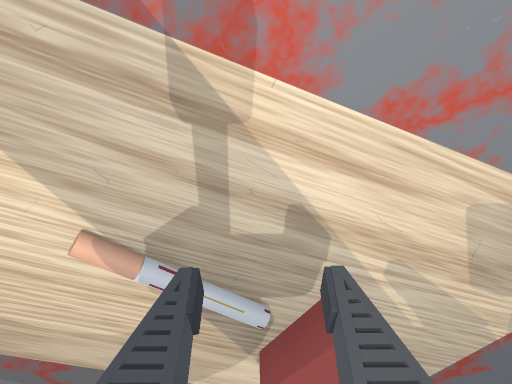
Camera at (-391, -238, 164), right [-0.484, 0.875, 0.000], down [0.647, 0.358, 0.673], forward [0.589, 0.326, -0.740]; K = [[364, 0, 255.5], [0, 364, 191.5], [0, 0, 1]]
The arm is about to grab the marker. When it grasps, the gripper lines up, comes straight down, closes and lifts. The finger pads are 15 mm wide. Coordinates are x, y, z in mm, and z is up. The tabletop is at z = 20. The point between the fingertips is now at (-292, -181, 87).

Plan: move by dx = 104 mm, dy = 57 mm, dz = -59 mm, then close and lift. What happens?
A finger hits the marker on the way in.
